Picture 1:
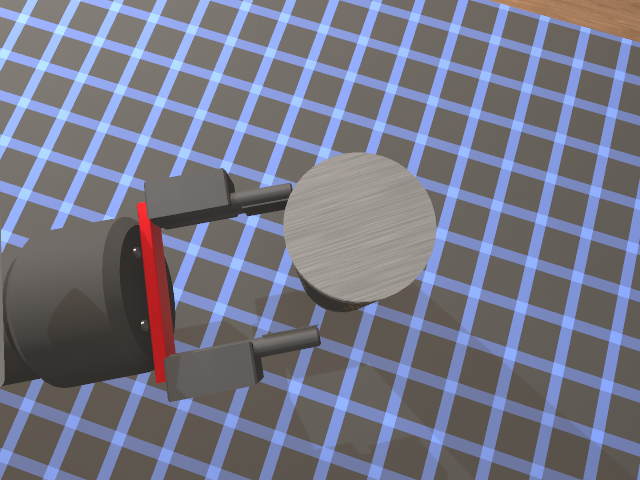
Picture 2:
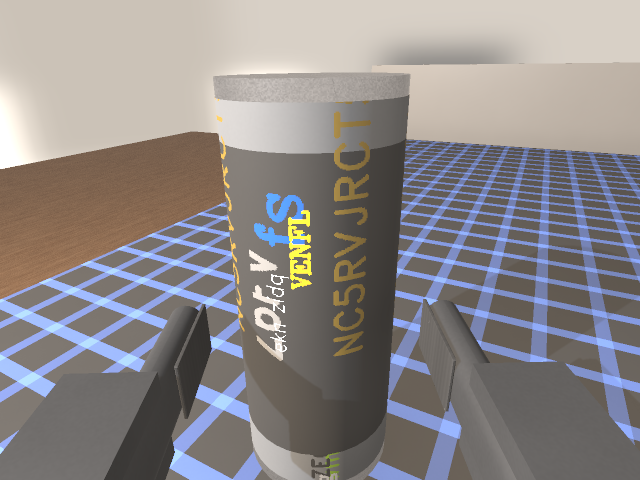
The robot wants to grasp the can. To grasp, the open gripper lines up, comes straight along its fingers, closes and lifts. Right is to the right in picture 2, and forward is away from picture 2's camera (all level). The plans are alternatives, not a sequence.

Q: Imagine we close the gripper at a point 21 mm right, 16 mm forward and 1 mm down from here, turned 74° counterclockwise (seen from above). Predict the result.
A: It slips out as the fingers close.

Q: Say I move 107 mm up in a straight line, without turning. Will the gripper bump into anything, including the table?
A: No.

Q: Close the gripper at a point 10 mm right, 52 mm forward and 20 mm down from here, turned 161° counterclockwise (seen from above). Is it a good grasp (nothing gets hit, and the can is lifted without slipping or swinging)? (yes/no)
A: no

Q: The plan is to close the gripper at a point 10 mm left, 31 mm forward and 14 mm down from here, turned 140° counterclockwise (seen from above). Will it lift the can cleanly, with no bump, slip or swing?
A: No.

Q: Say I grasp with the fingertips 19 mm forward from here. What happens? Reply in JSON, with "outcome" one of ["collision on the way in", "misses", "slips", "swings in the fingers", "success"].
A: {"outcome": "success"}

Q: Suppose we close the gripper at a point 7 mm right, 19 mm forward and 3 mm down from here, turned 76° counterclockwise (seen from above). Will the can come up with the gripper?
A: Yes.
